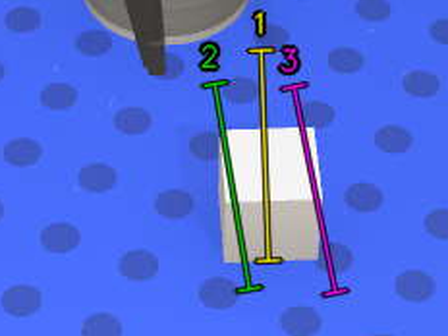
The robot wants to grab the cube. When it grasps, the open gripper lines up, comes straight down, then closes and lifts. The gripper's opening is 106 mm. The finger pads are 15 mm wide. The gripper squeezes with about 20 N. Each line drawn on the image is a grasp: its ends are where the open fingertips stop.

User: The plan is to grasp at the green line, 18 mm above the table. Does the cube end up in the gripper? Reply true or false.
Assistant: true
